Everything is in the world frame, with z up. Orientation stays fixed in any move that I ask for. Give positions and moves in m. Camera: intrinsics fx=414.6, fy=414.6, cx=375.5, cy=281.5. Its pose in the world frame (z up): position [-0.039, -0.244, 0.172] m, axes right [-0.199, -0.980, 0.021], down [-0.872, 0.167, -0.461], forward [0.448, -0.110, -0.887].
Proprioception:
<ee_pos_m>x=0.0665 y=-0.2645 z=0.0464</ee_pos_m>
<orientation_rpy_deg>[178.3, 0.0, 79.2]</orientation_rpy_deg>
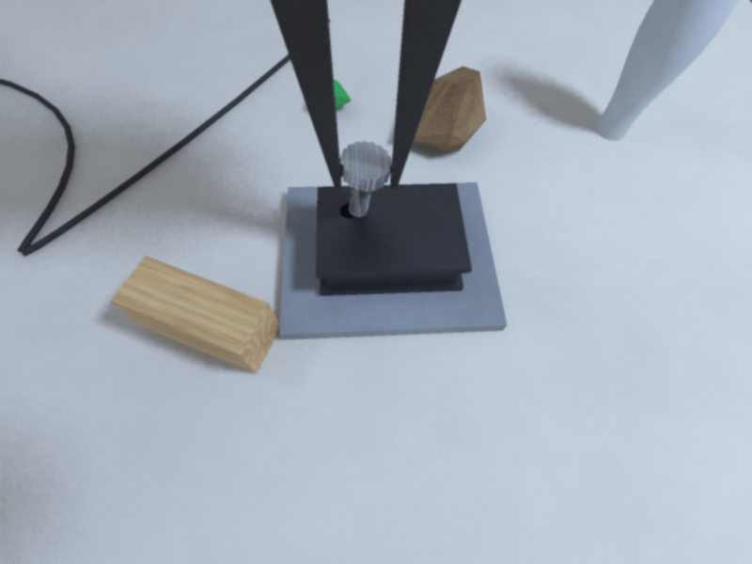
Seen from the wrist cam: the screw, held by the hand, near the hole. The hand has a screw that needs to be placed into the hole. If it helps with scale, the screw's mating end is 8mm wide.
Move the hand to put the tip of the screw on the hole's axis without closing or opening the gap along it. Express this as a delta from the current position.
x=0.0015 y=0.0039 z=0.0000
